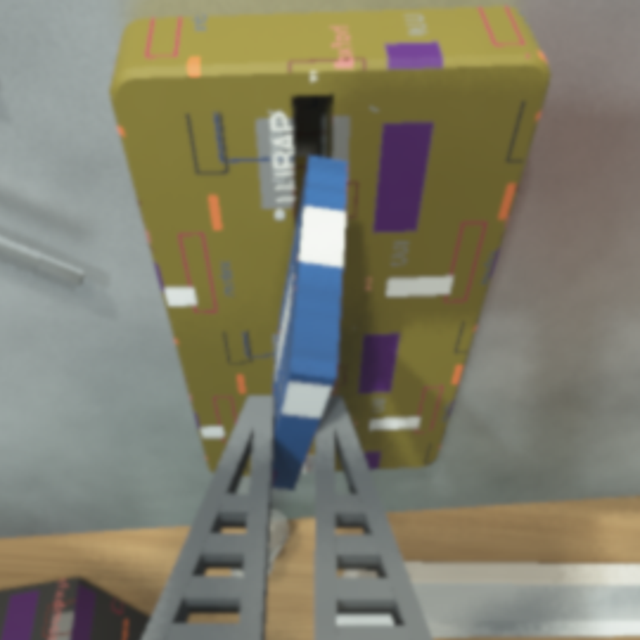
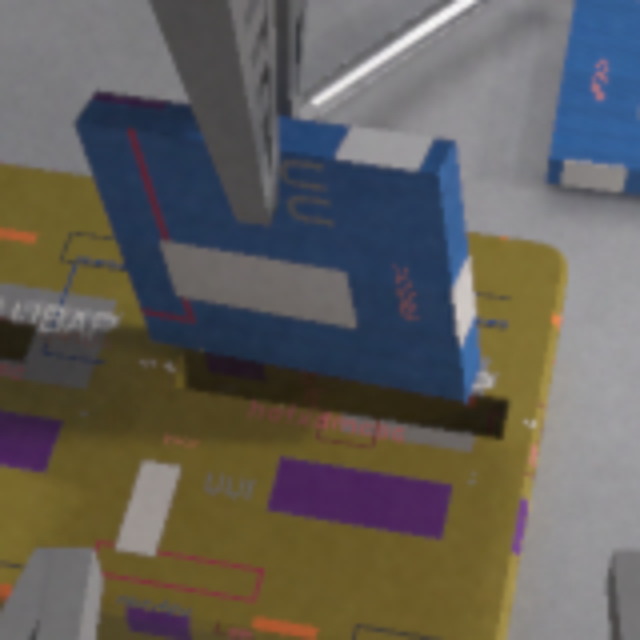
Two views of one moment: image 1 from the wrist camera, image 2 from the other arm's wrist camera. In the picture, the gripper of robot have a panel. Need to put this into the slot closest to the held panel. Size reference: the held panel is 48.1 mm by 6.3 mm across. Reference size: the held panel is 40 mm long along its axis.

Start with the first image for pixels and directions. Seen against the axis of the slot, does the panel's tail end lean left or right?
Left

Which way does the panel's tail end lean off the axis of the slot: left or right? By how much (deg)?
7 deg left

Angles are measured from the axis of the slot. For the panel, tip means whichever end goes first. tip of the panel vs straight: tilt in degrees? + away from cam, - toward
-8°

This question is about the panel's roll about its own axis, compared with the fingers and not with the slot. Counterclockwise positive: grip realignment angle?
+8°

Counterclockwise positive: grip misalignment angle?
-8°

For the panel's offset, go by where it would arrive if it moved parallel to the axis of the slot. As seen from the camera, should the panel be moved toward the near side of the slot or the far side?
near

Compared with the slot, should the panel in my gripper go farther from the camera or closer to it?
It should go closer to the camera.

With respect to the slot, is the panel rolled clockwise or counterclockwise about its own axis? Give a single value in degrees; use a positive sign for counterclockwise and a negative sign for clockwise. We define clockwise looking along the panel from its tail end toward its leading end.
-8

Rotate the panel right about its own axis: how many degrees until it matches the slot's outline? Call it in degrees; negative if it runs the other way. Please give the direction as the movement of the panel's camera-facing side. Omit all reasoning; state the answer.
-8
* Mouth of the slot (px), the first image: [313, 212]
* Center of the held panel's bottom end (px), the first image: [308, 251]
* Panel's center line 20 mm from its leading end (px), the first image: [301, 339]
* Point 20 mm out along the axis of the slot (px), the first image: [319, 287]
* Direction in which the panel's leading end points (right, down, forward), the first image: [0.07, -0.88, 0.47]
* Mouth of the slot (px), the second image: [338, 392]
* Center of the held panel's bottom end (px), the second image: [312, 354]
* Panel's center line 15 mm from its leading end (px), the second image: [294, 278]
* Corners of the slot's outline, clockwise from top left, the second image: [181, 346], [509, 398], [501, 439], [169, 385]
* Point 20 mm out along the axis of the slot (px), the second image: [332, 309]
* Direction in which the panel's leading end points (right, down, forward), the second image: [0.12, 0.59, 0.79]
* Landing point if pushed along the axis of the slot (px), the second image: [314, 380]
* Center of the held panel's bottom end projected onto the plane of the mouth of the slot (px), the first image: [306, 228]
